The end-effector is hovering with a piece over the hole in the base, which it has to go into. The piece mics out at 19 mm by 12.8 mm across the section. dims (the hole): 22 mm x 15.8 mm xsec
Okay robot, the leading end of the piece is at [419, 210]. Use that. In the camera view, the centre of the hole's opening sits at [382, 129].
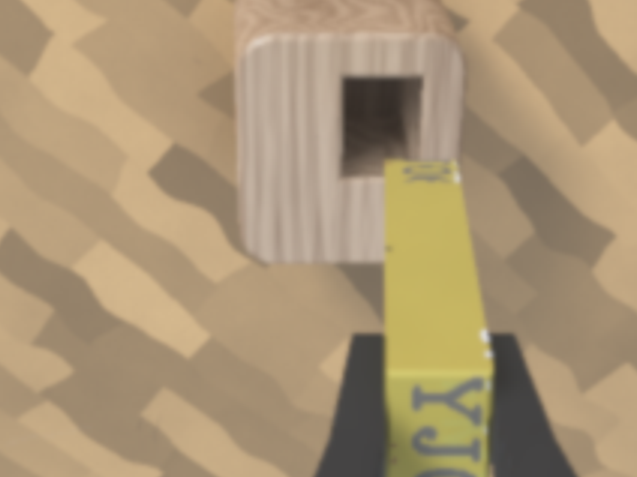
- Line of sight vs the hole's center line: 25.1°
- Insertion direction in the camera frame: [-0.10, -0.54, 0.83]
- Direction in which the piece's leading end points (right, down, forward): [0.00, -0.40, 0.91]
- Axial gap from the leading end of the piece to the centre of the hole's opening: 31.9 mm
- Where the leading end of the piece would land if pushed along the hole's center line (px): [399, 136]
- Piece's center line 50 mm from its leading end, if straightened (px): [462, 364]
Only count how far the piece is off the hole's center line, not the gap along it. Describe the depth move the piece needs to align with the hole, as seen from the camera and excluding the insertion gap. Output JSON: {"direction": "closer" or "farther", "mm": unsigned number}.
{"direction": "closer", "mm": 2.5}
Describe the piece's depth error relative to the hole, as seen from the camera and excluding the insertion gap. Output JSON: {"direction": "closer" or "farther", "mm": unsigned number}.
{"direction": "farther", "mm": 2.5}
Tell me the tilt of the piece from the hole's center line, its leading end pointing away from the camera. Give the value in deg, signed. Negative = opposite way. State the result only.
10.4
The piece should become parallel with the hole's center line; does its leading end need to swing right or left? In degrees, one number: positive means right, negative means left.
-3.5
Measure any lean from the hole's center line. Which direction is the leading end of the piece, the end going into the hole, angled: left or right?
right
